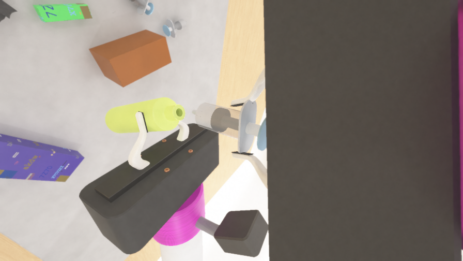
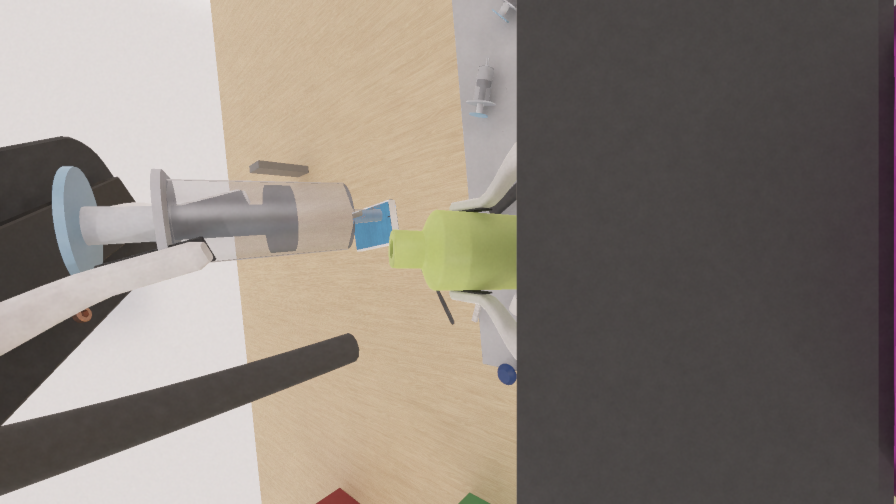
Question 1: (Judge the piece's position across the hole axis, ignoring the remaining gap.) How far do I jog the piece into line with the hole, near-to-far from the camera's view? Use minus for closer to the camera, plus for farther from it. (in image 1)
-12.0 mm

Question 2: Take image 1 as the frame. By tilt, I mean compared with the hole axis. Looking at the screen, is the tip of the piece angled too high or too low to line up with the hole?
Too high
